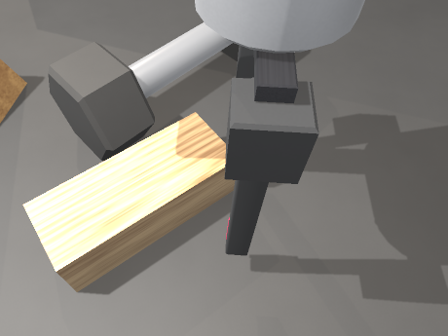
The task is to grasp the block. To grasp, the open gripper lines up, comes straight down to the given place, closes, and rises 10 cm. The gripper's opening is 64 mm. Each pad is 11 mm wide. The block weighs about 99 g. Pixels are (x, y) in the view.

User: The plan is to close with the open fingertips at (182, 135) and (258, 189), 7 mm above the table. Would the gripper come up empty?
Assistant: Yes.
